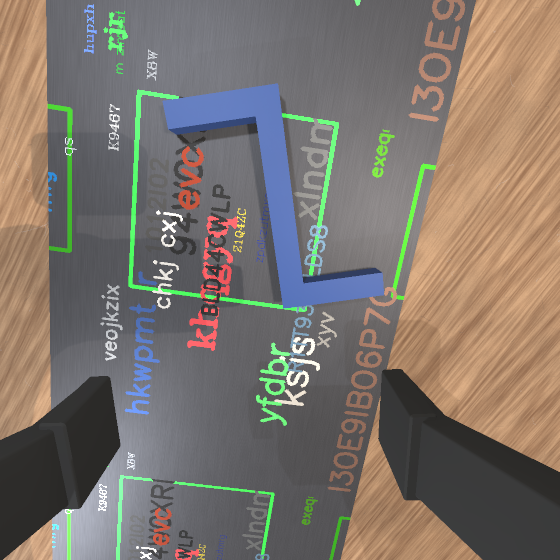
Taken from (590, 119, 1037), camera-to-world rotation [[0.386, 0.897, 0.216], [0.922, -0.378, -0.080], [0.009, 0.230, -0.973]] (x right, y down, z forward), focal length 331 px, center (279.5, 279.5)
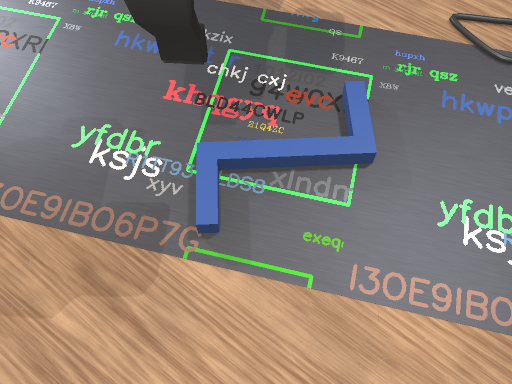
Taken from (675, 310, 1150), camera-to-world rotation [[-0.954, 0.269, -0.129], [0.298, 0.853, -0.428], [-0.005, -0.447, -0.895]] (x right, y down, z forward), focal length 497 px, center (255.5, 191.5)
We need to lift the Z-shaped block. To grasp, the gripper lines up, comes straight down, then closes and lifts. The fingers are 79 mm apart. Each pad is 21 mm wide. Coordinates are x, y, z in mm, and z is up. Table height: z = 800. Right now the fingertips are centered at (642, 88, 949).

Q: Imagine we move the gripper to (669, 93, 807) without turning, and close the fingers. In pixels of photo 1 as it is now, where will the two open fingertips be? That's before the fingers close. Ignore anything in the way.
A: (231, 319) and (339, 316)

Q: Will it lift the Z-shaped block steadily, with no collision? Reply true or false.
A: false

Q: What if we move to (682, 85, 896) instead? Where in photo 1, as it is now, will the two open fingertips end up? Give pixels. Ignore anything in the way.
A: (202, 414) and (367, 410)

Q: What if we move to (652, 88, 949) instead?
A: (132, 437) and (389, 431)
